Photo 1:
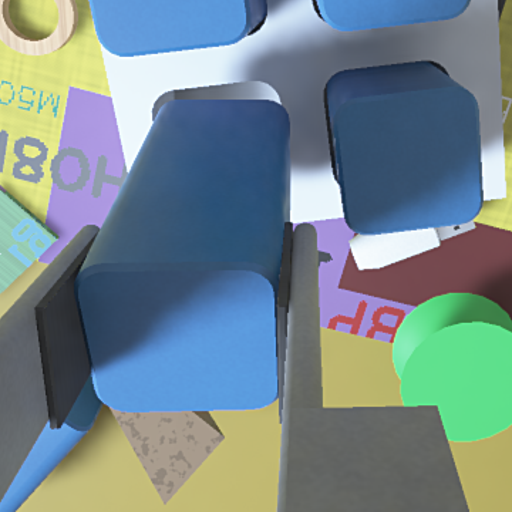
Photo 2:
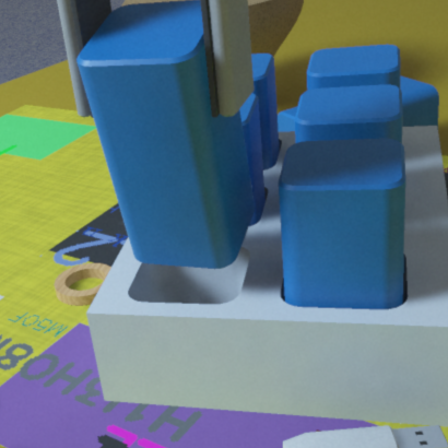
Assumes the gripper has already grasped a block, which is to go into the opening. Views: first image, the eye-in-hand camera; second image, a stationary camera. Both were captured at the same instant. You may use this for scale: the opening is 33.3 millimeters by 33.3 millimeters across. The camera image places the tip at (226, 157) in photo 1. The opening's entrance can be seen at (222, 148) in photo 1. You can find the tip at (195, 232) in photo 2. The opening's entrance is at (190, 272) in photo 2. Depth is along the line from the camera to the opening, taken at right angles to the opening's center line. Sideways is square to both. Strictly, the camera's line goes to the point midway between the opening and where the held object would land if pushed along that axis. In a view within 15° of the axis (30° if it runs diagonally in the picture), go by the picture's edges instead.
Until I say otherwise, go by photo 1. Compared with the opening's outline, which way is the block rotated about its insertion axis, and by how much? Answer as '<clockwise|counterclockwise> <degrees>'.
clockwise 6.8
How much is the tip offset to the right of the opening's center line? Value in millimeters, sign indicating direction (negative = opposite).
1.9
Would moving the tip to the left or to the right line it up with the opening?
Left
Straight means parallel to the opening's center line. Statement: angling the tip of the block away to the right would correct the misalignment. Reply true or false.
true
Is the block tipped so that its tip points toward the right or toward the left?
Its tip points toward the left.
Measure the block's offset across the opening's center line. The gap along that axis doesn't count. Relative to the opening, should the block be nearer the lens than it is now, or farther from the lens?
Farther
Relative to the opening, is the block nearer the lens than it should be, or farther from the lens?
Nearer
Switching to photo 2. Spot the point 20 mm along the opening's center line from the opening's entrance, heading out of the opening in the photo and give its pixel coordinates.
(182, 213)
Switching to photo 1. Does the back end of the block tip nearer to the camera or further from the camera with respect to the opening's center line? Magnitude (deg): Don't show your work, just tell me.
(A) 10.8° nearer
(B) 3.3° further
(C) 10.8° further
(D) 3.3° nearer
C
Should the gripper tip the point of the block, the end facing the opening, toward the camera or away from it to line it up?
Away from it
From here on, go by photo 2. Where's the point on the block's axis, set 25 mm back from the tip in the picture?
(179, 163)
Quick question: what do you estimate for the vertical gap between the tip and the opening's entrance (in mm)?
13.2 mm
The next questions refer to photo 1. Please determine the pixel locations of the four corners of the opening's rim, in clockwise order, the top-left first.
(147, 92), (277, 77), (294, 200), (170, 215)
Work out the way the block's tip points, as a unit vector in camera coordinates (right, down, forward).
[-0.05, -0.47, 0.88]
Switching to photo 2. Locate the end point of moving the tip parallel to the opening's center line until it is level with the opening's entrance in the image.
(199, 271)
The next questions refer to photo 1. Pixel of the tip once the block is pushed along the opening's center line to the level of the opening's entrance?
(232, 143)
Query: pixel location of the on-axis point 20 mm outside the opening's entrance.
(212, 169)
